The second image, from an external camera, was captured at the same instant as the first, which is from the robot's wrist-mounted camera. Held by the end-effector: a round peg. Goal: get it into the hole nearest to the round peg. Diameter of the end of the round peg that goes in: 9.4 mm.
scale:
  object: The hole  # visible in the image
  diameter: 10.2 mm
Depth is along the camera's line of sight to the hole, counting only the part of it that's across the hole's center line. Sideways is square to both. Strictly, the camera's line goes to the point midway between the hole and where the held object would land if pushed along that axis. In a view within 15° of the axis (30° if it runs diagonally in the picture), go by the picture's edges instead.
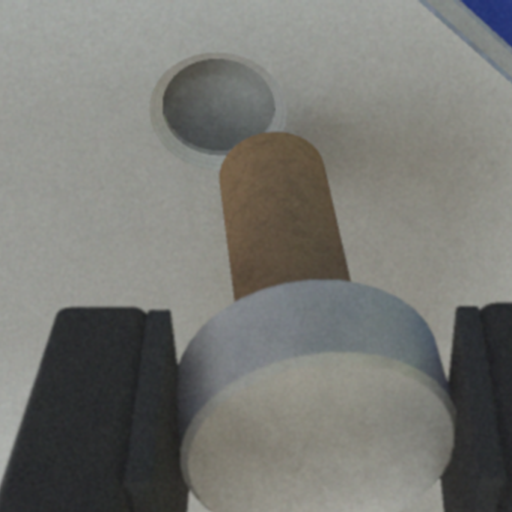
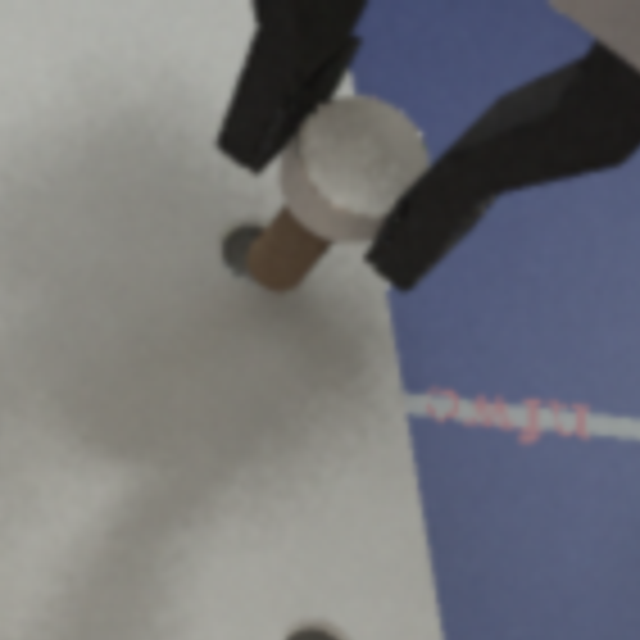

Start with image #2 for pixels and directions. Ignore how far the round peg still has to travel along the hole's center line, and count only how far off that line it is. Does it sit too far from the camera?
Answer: No.
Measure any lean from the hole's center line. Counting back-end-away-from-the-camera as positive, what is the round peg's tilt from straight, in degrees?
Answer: -2 degrees
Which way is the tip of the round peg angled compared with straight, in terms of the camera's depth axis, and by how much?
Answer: Away from the camera, 2°
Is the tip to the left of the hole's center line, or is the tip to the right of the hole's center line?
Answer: right
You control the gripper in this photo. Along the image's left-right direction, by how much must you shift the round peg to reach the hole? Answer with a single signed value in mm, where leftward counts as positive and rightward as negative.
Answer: +3.8 mm
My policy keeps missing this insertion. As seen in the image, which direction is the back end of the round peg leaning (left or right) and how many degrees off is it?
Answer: Right, 5 degrees
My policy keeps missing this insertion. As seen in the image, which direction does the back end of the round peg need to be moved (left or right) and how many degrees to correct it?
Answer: Left, 5 degrees
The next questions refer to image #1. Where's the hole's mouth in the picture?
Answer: (218, 113)
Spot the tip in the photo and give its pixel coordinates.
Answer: (272, 176)
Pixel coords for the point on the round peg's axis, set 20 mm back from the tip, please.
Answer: (300, 332)
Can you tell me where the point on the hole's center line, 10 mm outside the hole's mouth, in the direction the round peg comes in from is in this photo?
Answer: (216, 180)
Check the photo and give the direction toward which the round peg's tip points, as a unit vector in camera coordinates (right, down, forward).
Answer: [-0.13, -0.71, 0.69]
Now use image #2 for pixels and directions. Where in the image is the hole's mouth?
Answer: (255, 250)
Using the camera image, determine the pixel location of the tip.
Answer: (276, 263)
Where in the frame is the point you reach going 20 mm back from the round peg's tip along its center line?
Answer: (329, 198)
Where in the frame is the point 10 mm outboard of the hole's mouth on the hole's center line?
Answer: (276, 214)
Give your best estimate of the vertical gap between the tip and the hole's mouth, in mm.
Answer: 5.2
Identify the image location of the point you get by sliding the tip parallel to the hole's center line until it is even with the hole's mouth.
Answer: (265, 282)
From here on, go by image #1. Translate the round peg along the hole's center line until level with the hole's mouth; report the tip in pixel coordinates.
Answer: (271, 142)
